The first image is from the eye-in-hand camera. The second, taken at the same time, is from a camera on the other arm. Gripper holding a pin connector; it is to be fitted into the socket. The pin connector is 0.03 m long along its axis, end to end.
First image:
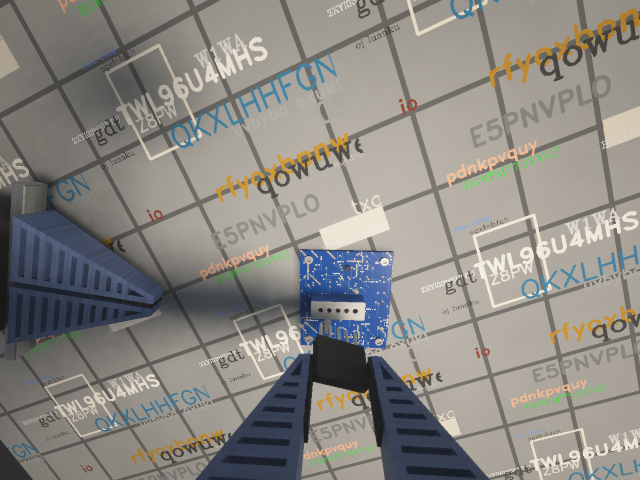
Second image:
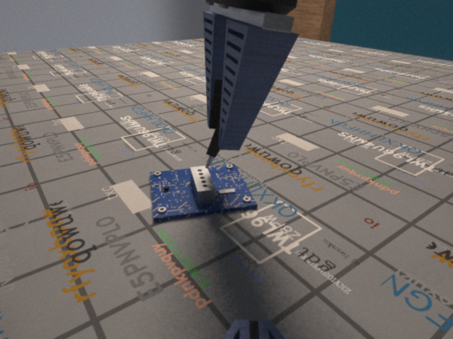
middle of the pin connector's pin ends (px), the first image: (337, 328)
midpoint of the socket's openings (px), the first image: (337, 310)
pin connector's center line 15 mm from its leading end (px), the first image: (339, 354)
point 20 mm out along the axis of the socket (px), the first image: (338, 330)
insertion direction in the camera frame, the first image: [0.05, -0.22, 0.97]
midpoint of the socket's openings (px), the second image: (202, 177)
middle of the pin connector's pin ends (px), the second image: (209, 163)
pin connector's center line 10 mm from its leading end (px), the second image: (214, 149)
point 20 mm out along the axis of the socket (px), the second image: (201, 150)
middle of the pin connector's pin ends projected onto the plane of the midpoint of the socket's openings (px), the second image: (209, 176)
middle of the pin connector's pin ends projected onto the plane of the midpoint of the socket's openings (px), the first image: (337, 318)
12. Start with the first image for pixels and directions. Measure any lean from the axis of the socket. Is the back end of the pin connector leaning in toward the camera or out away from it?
away
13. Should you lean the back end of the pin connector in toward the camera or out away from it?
toward
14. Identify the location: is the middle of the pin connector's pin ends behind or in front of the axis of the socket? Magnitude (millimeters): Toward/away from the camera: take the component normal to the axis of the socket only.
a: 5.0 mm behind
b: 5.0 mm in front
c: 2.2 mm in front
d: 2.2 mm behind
a
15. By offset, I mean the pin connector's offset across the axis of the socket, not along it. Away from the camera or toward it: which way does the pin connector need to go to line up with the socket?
toward
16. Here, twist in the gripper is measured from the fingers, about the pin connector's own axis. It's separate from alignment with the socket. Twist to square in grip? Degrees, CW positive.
-24°
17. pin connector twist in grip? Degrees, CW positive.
+24°
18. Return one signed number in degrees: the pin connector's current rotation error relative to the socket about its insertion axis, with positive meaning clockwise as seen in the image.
24
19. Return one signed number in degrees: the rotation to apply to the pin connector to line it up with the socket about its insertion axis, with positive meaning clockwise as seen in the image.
-24
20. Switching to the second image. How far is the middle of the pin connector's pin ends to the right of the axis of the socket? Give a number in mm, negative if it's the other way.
4.9
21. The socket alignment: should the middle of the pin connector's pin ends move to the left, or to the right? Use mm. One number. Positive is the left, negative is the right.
4.9
